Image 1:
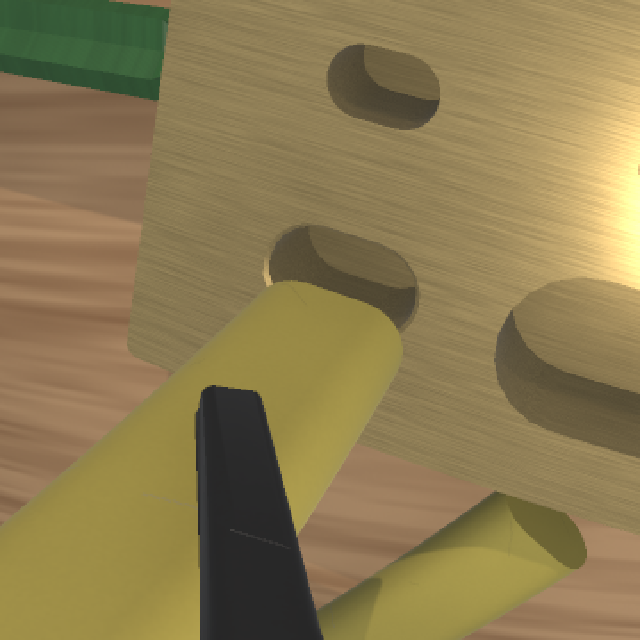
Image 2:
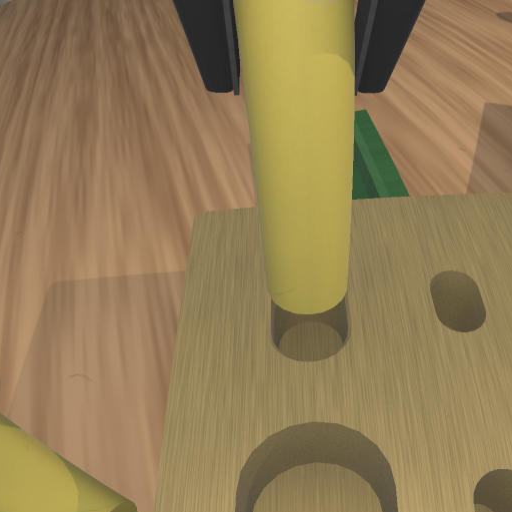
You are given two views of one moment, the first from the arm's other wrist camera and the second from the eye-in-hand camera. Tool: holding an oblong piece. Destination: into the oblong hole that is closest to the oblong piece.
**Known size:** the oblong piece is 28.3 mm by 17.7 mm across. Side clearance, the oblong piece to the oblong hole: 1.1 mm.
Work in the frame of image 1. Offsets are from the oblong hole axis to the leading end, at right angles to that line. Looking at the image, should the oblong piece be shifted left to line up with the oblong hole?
Yes
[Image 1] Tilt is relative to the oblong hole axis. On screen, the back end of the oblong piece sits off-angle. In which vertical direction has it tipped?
Up
